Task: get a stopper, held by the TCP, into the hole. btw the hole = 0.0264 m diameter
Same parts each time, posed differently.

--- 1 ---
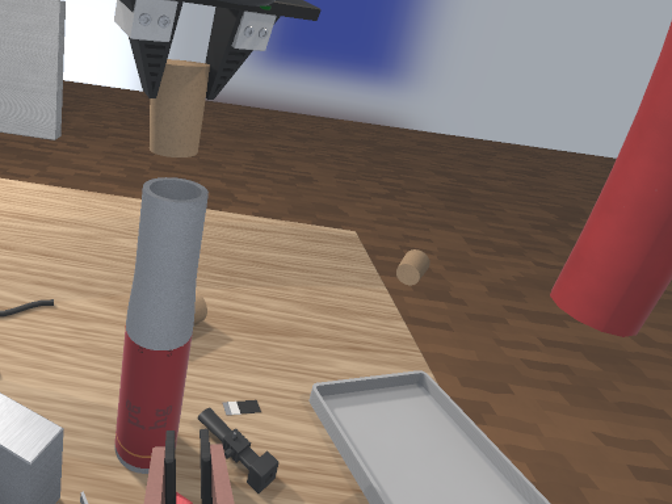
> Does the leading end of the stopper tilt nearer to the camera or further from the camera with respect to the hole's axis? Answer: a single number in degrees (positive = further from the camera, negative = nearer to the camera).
-1

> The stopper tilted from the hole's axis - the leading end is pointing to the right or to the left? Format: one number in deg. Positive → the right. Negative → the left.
2

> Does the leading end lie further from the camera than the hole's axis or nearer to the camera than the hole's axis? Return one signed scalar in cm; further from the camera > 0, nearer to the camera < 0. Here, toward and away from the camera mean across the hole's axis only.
0.1

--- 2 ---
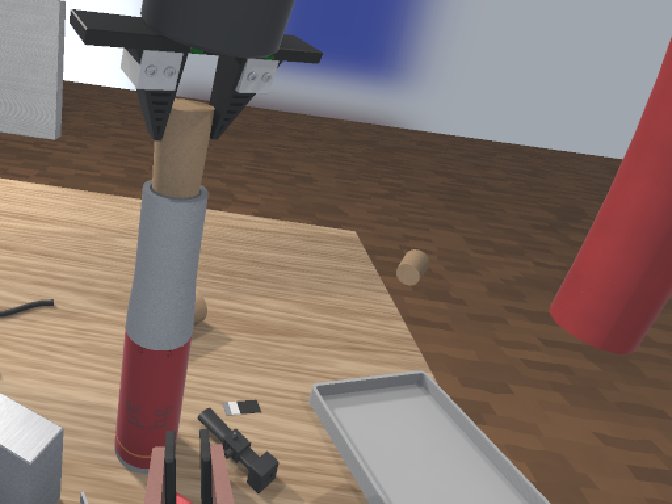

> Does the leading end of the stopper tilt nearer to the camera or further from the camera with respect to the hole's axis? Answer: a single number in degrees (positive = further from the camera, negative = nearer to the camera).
0

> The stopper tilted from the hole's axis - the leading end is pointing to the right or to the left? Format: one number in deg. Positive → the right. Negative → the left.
0

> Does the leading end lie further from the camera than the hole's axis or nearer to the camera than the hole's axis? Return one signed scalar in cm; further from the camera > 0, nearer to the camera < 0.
0.0

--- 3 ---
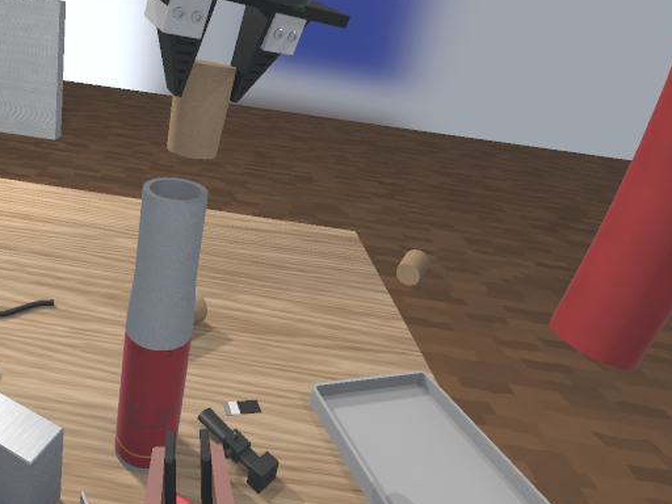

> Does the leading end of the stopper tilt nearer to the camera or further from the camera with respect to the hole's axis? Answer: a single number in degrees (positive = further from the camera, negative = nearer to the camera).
-2

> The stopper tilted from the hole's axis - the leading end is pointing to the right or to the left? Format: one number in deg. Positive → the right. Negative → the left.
-3

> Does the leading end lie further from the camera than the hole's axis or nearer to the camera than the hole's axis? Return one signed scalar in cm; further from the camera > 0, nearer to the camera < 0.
-0.3

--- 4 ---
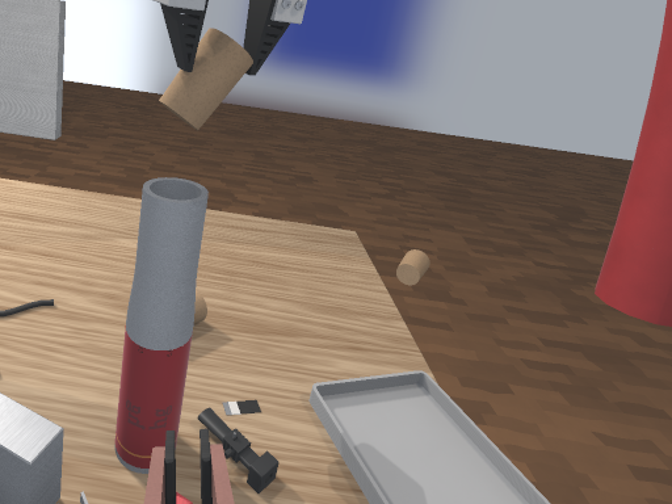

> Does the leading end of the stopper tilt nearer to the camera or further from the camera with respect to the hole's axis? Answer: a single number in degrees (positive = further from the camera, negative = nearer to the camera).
-16

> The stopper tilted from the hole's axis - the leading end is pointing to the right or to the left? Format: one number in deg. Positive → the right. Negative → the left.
-30

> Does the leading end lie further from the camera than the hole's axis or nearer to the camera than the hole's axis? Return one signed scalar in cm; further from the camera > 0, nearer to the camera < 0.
0.5

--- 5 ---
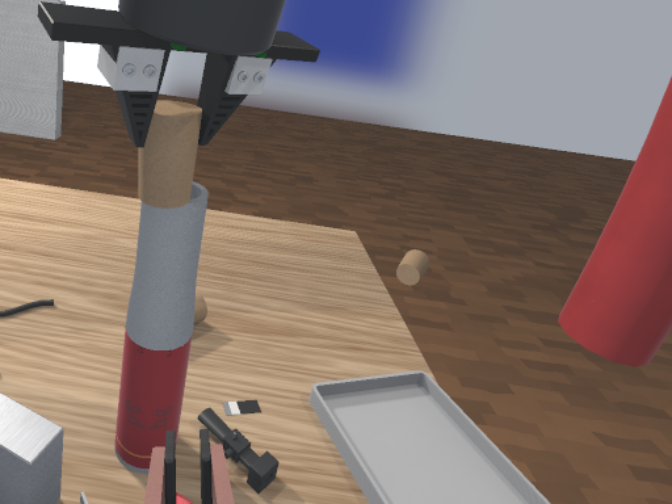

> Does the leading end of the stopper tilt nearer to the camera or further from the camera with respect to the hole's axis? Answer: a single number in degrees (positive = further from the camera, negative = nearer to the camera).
2

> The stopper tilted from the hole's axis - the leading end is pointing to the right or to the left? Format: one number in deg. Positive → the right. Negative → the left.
2

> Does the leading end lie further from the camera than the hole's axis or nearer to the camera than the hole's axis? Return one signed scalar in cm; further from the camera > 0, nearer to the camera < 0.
-1.7

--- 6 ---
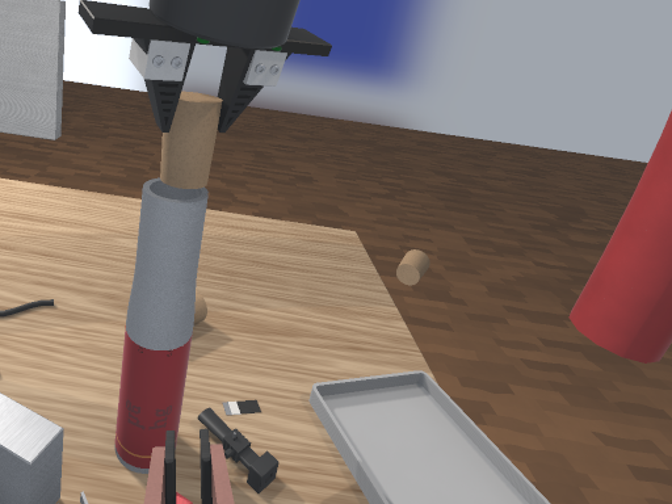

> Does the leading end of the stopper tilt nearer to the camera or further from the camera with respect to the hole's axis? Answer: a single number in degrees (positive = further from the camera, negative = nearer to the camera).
-1

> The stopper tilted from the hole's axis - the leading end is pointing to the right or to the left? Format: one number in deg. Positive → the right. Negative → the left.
0

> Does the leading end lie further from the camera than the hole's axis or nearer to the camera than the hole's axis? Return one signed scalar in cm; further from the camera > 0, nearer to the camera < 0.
0.2

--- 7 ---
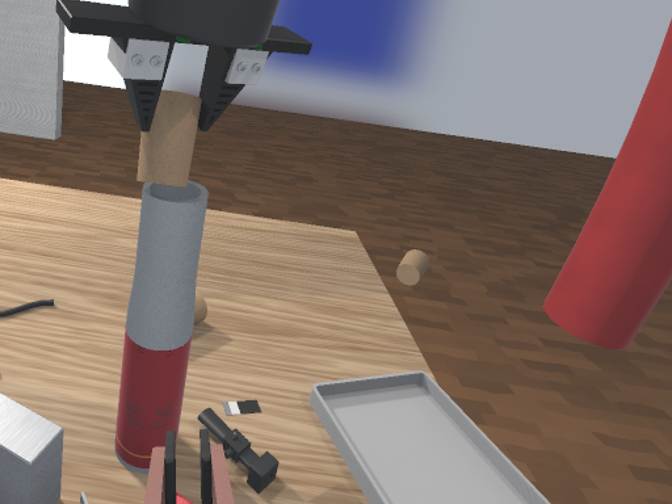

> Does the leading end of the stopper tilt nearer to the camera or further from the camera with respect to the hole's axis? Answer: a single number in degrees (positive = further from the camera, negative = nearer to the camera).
-21

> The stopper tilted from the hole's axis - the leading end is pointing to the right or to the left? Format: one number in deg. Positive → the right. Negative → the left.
-1

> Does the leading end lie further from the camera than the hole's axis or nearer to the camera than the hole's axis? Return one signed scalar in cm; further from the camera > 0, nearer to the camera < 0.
-0.9

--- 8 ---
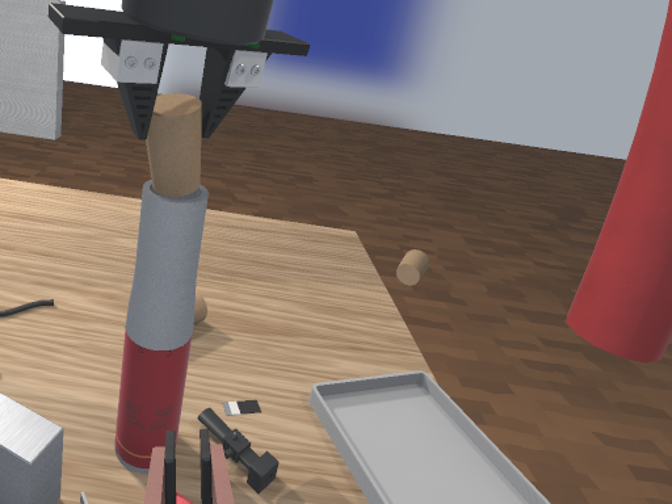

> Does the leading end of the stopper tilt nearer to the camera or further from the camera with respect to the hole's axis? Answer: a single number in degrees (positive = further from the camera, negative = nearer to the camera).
11

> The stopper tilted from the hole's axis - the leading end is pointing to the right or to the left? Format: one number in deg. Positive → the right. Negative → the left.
9

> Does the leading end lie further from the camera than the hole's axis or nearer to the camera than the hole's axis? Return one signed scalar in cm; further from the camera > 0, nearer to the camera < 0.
0.0
